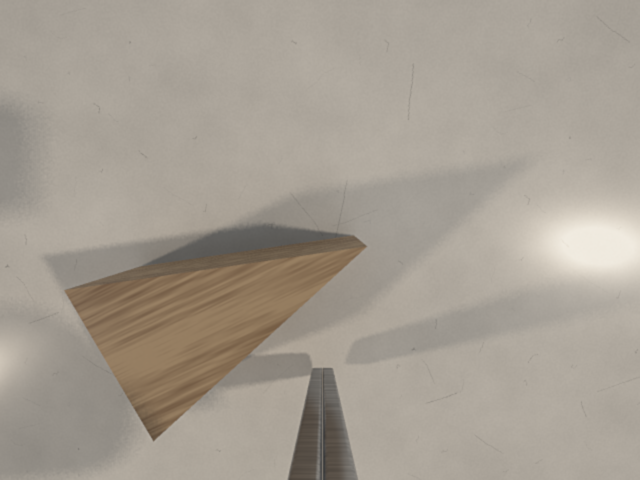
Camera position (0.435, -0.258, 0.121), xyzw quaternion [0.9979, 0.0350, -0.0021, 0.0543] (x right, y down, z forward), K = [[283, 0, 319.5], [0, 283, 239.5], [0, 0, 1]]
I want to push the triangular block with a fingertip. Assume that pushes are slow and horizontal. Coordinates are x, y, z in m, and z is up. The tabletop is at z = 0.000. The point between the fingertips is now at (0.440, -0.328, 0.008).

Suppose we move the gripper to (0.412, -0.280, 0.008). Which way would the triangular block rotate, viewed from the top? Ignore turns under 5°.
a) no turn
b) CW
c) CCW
c
